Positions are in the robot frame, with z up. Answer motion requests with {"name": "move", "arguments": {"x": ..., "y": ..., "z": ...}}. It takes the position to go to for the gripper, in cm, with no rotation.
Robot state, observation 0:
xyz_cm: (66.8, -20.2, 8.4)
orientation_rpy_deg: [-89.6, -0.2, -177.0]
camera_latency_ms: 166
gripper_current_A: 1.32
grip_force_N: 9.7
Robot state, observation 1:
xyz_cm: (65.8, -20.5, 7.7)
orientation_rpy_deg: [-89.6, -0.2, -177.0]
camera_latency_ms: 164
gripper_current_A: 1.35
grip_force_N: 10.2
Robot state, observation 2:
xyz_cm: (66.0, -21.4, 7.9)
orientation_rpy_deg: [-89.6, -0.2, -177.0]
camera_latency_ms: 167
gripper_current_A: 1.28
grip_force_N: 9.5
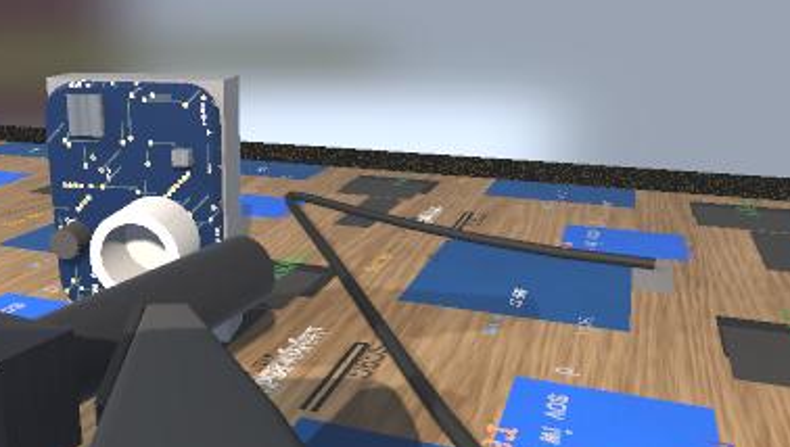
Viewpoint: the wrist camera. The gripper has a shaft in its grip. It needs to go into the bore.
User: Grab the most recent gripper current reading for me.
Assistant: 1.28 A
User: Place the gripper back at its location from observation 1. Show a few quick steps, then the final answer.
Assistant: Now at (66.0, -21.4, 7.9)
Move by (-0.2, 0.9, -0.2)
x: 66.0 - 0.2 = 65.8
y: -21.4 + 0.9 = -20.5
z: 7.9 - 0.2 = 7.7
=> {"name": "move", "arguments": {"x": 65.8, "y": -20.5, "z": 7.7}}
